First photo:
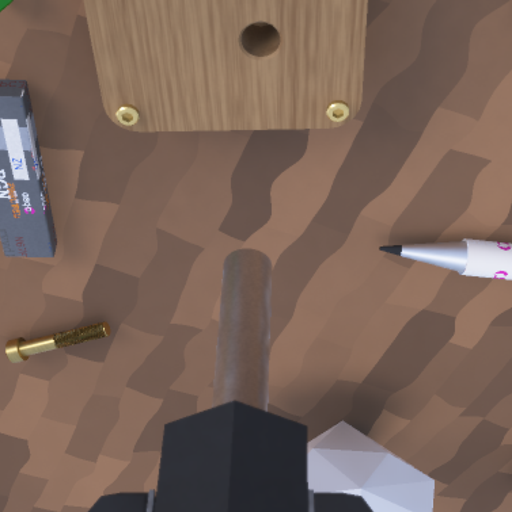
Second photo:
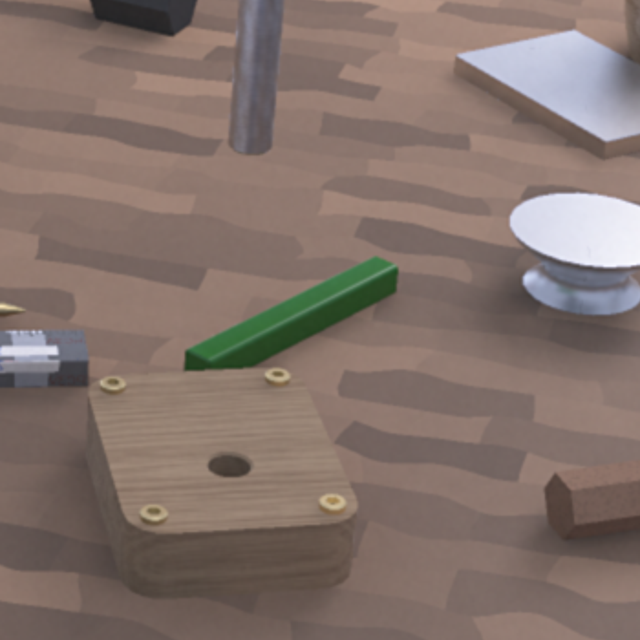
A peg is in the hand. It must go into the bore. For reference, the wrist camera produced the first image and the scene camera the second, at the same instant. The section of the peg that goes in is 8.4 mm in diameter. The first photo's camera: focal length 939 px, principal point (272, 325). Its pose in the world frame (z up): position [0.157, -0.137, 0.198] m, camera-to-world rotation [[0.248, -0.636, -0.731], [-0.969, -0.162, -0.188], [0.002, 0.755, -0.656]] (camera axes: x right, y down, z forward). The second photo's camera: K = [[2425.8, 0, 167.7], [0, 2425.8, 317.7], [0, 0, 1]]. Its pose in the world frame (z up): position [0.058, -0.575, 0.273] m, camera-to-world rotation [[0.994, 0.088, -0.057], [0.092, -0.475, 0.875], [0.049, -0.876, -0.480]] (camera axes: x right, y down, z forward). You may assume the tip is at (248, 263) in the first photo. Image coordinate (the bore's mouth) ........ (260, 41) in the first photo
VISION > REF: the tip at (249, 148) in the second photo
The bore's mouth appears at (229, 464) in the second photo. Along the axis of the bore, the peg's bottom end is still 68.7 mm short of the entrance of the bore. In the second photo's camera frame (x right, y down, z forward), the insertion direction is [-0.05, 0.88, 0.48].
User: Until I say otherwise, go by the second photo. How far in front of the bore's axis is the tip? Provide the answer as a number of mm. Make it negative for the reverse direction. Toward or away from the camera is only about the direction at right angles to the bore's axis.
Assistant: -2
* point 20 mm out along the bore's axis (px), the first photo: (260, 95)
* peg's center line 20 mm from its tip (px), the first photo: (243, 351)
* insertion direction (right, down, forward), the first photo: [0.00, -0.75, 0.66]
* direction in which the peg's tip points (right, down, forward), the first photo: [0.02, -0.74, 0.67]
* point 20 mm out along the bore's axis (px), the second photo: (235, 377)
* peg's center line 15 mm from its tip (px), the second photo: (255, 73)
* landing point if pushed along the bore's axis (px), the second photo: (227, 459)
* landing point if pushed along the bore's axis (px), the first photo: (252, 41)
